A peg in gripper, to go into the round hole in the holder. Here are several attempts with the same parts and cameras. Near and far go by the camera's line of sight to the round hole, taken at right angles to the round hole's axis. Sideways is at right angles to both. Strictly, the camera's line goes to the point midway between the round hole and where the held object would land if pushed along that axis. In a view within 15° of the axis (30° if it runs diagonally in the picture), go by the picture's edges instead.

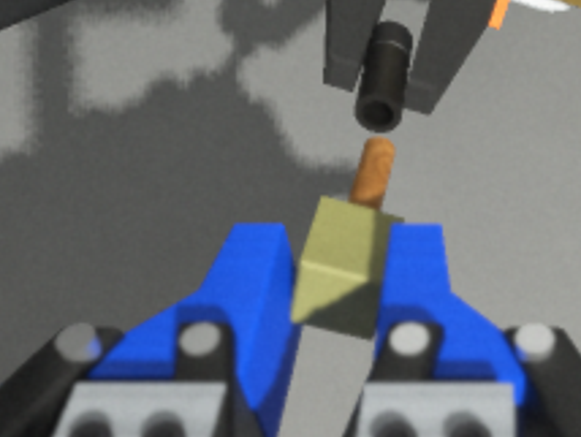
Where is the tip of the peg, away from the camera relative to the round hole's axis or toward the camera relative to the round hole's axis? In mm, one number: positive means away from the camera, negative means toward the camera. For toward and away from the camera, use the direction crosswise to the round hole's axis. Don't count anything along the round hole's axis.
-4.0

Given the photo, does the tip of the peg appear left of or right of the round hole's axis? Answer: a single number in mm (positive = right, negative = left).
+1.4

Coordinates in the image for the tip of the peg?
(379, 149)

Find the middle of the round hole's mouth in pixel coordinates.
(377, 113)

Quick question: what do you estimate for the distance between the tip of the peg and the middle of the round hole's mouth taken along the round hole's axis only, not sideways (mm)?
15.1

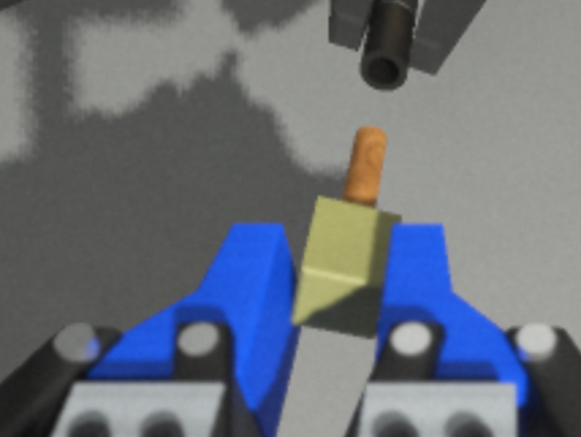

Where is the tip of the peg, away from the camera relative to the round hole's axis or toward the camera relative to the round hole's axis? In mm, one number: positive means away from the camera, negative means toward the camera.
0.0

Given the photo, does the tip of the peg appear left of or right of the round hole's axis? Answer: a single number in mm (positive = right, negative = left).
0.0

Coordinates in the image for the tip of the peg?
(371, 138)

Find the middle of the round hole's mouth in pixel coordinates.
(383, 71)

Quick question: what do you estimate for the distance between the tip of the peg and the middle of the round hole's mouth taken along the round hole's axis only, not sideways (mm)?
20.3

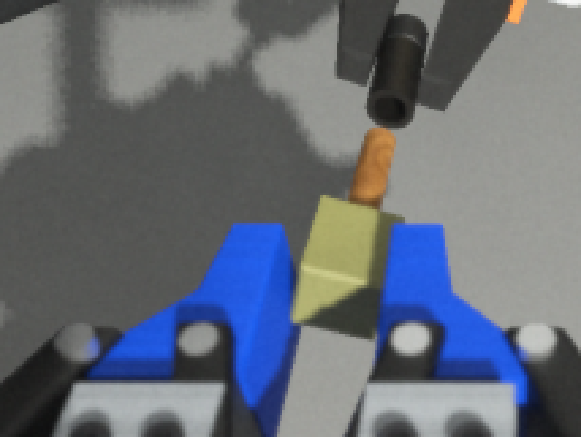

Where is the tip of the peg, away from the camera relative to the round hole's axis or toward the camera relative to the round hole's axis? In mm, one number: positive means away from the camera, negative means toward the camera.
-1.9

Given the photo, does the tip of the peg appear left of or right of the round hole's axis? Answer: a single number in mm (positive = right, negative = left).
-0.6

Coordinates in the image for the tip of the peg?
(380, 140)

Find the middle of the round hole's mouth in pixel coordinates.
(390, 109)

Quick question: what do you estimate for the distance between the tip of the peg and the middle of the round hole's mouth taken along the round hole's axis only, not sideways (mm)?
11.5

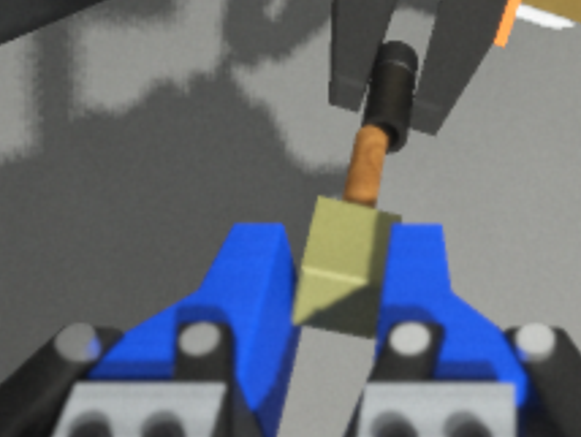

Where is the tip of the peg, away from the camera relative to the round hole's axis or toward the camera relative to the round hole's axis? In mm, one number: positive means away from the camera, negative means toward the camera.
-7.4

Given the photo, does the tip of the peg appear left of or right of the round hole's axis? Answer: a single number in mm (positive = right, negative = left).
-2.1

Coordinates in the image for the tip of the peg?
(371, 139)

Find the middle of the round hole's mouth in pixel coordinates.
(383, 135)

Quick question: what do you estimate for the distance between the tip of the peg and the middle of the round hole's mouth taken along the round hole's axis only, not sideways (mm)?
11.2

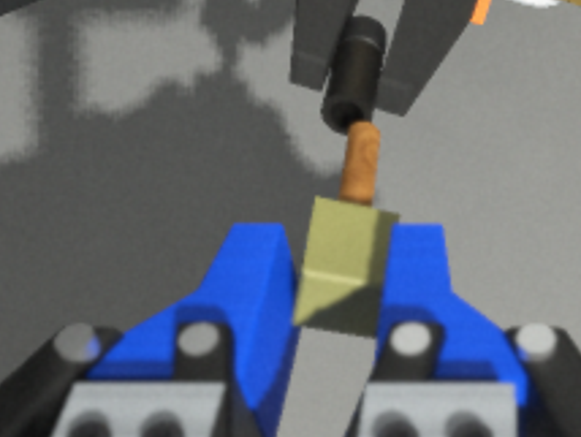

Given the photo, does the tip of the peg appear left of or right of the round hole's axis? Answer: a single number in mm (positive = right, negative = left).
+3.6

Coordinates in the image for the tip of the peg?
(364, 134)

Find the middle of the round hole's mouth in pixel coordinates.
(346, 115)

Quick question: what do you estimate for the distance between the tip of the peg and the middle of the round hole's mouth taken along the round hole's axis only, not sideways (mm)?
5.0

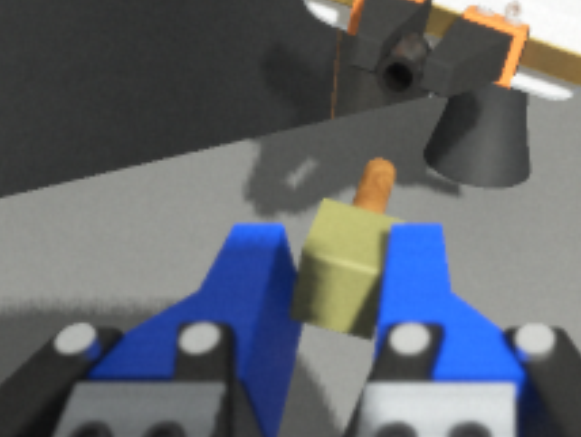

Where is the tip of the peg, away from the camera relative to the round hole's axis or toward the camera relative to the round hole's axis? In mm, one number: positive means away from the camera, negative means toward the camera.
+9.1

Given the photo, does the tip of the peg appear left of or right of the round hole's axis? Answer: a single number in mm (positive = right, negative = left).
+5.2

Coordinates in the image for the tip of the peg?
(380, 172)

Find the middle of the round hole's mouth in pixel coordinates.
(398, 77)

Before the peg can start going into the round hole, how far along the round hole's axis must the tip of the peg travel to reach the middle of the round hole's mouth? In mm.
Unclear when looking along the axis: about 19 to 39 mm. A look from the side would help.

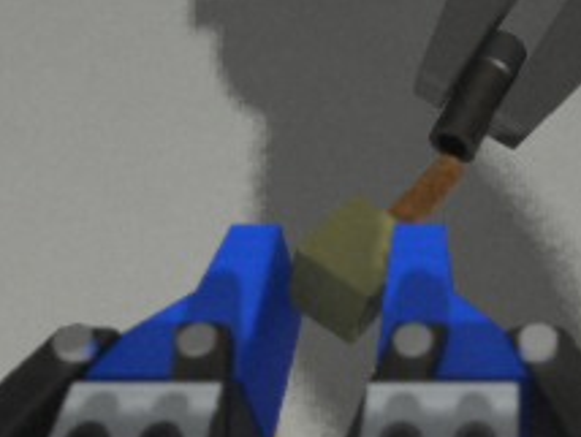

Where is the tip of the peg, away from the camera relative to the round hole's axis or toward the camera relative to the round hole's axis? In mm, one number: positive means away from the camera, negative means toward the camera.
-0.8

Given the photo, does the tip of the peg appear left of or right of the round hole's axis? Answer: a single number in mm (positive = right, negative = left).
+1.6

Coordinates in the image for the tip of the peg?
(449, 169)

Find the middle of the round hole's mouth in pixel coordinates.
(452, 145)

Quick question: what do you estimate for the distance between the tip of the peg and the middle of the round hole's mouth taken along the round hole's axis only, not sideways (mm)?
5.2

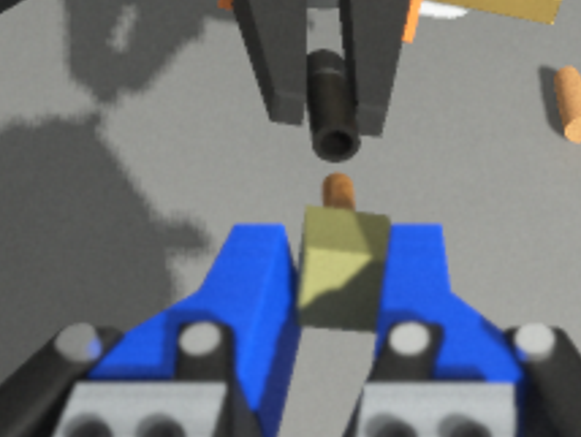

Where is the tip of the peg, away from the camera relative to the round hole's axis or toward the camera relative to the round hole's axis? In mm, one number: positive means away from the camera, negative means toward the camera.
+0.2

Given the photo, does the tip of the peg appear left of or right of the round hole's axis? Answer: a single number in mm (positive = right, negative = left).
-1.1

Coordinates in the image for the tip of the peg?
(337, 187)

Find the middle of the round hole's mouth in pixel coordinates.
(336, 143)

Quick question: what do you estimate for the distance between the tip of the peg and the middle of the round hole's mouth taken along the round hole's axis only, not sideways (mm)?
12.1
